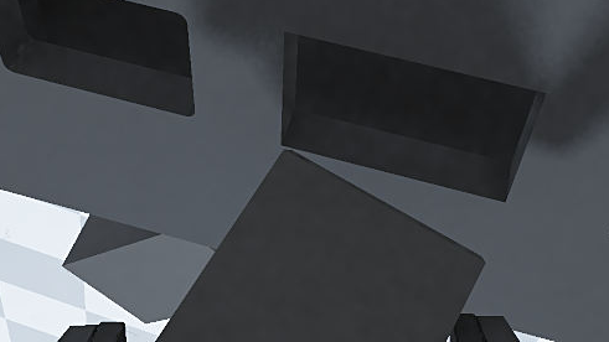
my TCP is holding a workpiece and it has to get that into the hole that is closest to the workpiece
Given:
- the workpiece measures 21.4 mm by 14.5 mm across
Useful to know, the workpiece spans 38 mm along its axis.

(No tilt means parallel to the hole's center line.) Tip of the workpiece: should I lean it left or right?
Left.
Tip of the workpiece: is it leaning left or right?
Right.
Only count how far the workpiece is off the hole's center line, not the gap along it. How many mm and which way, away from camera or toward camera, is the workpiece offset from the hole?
5 mm away from the camera.
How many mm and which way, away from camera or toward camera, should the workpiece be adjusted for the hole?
5 mm toward the camera.
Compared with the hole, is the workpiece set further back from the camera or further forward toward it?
Further back
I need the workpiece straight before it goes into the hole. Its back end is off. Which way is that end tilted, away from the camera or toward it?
Away from the camera.
